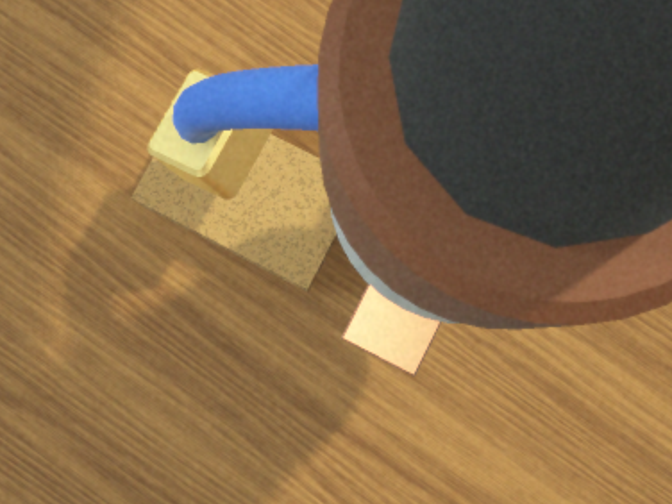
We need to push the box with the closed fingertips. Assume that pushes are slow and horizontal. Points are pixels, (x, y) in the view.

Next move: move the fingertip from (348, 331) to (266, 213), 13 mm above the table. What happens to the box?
It slides along with almost no turn.

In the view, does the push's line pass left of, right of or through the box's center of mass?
Through it

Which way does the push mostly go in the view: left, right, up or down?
up
